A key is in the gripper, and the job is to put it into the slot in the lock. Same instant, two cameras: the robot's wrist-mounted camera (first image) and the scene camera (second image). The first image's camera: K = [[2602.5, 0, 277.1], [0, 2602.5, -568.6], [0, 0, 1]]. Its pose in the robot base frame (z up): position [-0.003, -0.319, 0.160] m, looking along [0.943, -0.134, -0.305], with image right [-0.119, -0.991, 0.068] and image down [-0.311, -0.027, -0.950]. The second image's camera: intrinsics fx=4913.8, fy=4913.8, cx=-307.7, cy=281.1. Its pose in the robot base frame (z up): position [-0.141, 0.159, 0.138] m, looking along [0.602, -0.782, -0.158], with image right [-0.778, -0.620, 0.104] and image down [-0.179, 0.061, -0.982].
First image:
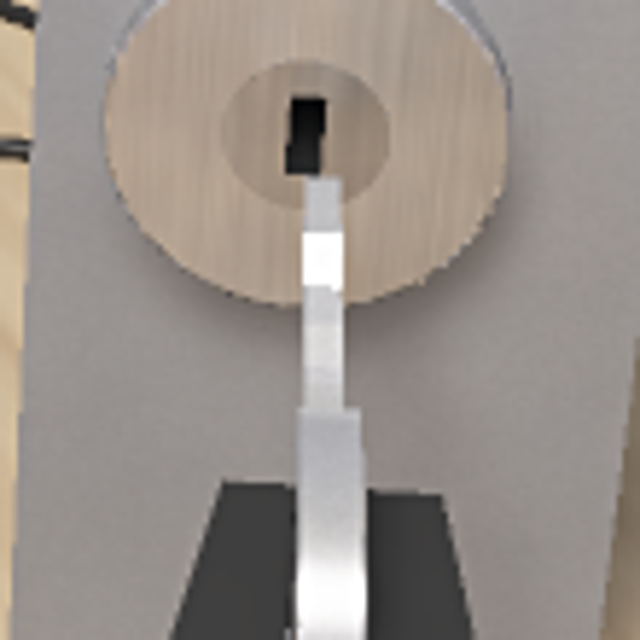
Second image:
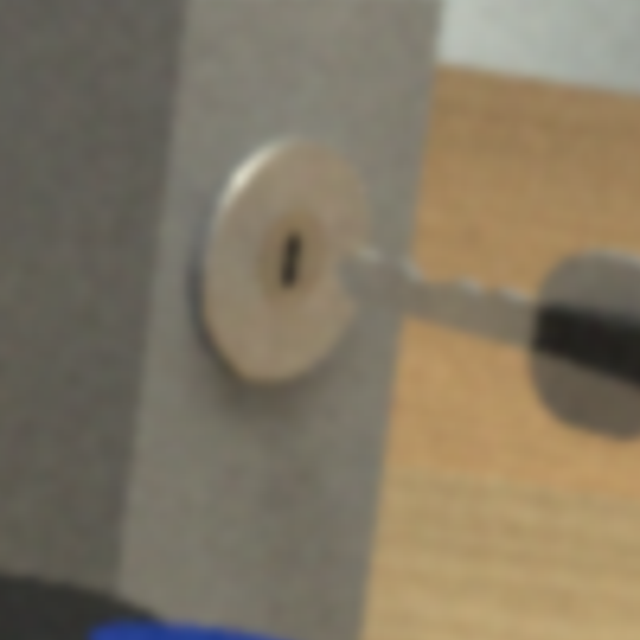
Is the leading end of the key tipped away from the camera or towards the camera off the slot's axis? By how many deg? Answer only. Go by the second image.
towards, 3 deg

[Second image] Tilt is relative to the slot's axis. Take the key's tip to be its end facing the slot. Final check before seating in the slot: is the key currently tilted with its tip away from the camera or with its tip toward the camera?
It is tilted with its tip 3° toward the camera.

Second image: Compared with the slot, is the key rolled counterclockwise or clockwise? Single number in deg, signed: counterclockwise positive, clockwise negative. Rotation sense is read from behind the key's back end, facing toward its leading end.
2

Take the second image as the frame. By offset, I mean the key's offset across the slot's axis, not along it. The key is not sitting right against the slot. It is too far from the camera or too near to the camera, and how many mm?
Too far from the camera, by 1.3 mm.

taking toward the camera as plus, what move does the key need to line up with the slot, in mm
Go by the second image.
+1.3 mm

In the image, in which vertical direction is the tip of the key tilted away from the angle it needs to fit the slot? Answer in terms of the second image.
Up

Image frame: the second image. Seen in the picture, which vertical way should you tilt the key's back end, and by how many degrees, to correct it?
Up, 2°
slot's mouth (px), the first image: (305, 135)
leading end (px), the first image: (321, 189)
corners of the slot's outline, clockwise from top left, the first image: (290, 94), (327, 97), (320, 177), (284, 173)
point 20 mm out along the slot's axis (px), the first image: (292, 307)
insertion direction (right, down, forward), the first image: [0.05, -0.30, 0.95]
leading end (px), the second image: (342, 268)
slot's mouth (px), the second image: (290, 260)
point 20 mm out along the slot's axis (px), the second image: (418, 292)
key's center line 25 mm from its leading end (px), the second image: (510, 316)
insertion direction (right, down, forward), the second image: [-0.66, -0.19, 0.73]
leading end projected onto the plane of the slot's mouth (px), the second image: (298, 258)
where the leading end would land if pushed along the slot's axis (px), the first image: (325, 134)

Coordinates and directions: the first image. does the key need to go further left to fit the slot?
yes

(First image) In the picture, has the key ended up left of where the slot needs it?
No
